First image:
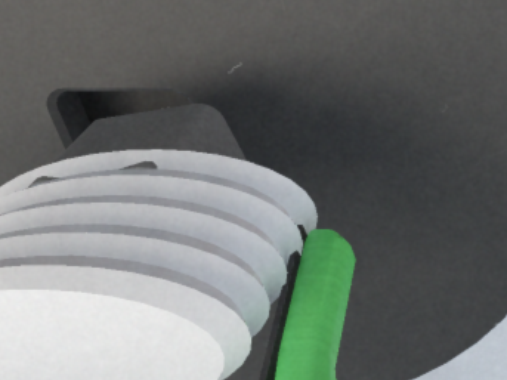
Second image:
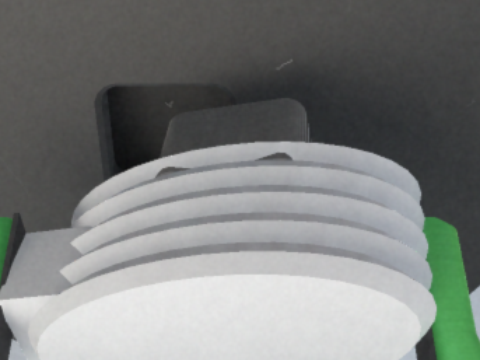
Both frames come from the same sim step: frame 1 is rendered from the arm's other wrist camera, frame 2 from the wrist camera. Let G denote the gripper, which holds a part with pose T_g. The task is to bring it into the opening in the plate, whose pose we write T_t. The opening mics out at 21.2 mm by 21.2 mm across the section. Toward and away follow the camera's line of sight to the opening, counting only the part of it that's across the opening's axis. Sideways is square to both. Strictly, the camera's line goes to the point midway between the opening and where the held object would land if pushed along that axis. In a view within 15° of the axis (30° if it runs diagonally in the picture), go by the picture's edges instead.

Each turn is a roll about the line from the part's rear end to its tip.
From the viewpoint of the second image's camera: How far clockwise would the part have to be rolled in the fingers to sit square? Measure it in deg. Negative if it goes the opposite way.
12

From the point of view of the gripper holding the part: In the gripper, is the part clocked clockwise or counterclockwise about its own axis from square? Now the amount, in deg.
12 degrees counterclockwise
